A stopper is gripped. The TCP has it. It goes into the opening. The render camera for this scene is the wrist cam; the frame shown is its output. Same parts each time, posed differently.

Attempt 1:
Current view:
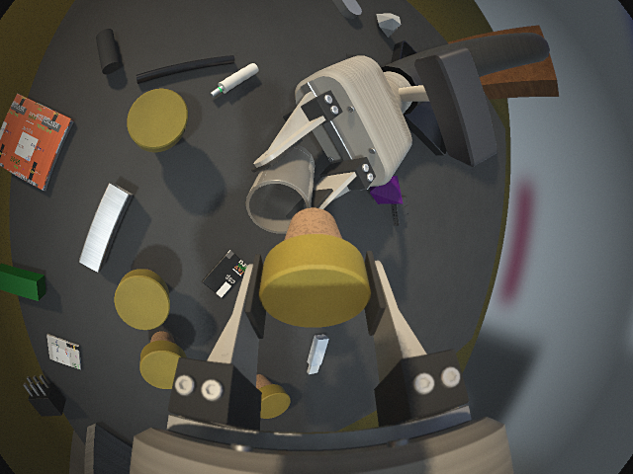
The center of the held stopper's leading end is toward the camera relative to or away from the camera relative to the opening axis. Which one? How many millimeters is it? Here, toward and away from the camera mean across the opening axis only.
Away, 2.7 mm
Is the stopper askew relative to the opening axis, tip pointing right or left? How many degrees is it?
Left, 4°
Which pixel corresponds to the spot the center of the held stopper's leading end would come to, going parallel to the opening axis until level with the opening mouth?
(313, 219)

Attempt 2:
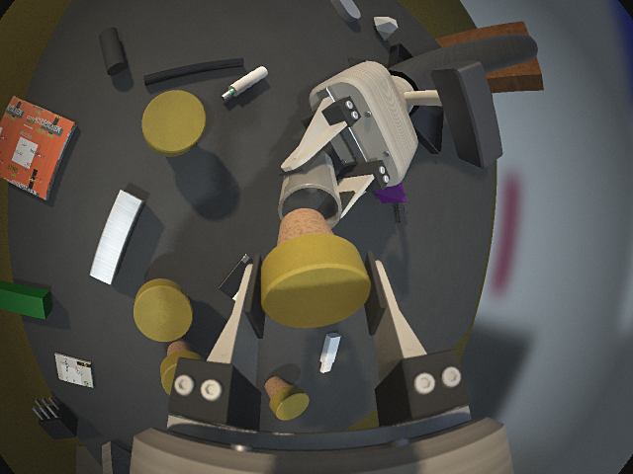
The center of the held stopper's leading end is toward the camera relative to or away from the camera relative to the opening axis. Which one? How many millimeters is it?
Away, 2.5 mm
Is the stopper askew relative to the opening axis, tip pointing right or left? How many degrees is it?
Left, 8°
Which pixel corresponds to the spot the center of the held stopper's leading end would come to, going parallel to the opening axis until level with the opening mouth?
(303, 216)

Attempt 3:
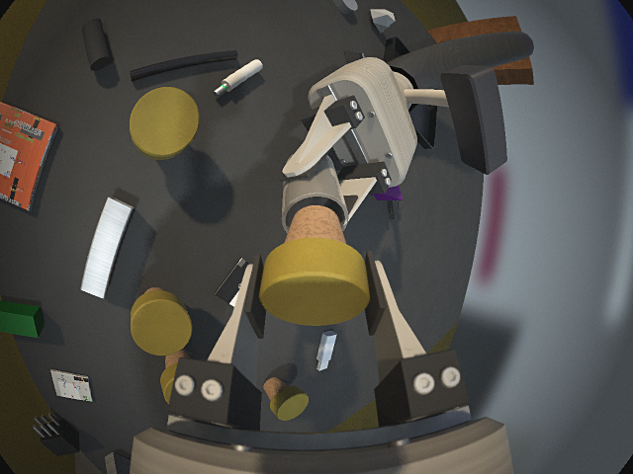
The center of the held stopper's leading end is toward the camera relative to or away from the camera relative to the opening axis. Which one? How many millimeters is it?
0.0 mm
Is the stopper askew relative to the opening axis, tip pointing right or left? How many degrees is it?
Right, 5°
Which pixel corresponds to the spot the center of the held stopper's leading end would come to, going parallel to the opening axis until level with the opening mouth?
(315, 221)

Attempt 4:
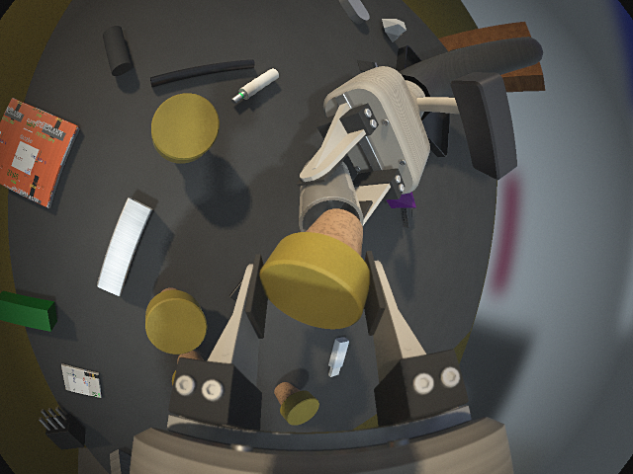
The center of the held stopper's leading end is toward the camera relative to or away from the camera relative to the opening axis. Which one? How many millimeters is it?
Toward, 1.0 mm
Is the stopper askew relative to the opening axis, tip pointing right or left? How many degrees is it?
Right, 21°
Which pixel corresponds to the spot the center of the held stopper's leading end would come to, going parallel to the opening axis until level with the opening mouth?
(339, 221)

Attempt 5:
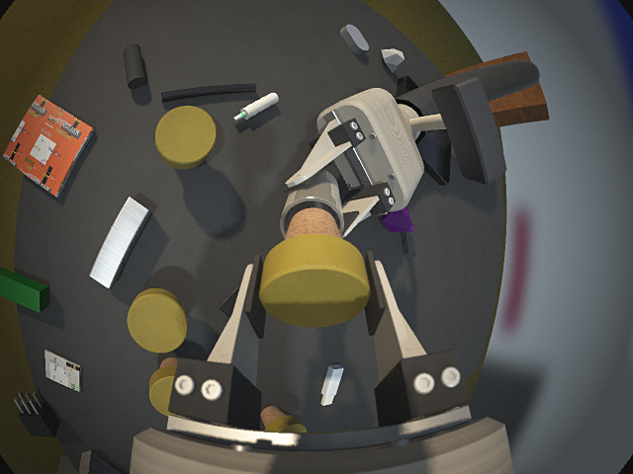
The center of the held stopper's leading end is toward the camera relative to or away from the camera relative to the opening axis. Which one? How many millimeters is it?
Toward, 2.6 mm
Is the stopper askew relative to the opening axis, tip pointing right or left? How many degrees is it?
Left, 4°
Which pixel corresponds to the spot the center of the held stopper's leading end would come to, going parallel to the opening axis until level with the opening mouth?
(313, 223)

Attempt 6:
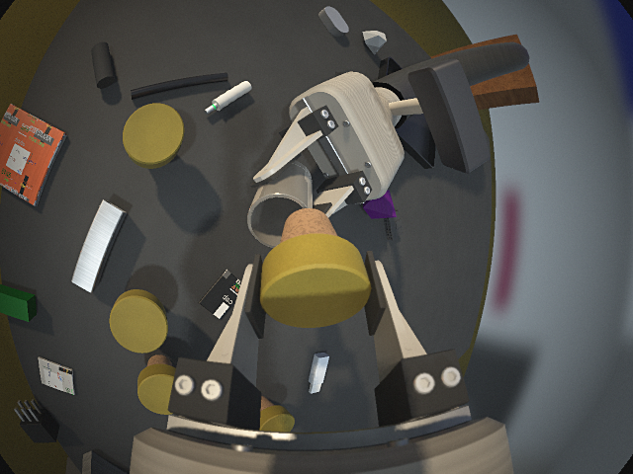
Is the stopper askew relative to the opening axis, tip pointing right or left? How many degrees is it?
Left, 5°
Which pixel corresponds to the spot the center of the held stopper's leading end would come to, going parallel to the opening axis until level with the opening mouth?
(307, 225)

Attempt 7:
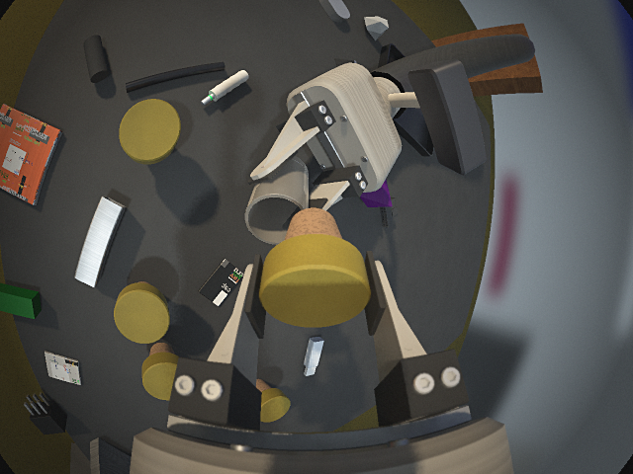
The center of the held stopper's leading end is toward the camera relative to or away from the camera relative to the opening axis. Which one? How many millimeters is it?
Toward, 2.4 mm
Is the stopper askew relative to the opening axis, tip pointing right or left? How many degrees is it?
0°
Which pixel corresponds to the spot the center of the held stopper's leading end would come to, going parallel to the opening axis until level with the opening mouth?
(312, 220)

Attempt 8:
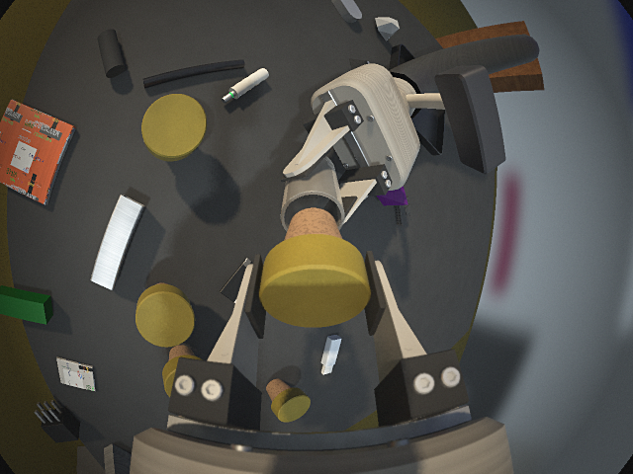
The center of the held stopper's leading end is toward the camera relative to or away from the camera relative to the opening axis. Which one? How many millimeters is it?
0.0 mm
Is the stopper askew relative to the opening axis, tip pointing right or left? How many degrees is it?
0°
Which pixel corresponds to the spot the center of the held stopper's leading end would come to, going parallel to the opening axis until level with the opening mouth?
(312, 218)
